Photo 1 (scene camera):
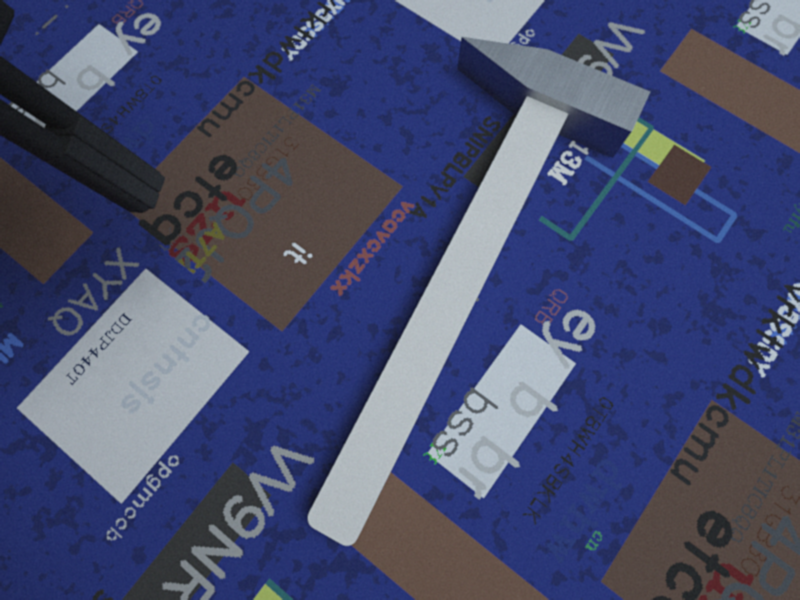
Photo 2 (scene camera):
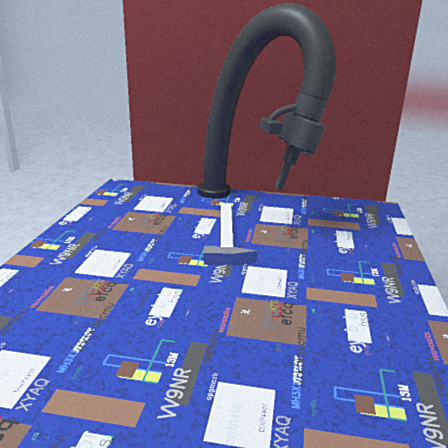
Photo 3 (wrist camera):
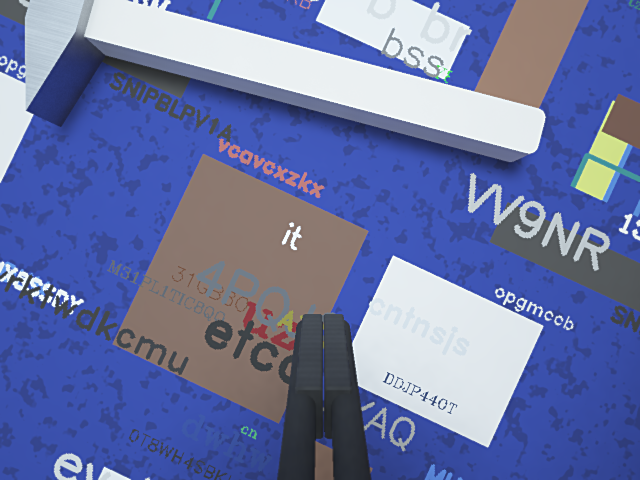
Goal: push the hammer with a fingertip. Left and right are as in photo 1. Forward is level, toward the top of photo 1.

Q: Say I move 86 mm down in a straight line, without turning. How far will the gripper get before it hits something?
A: All the way
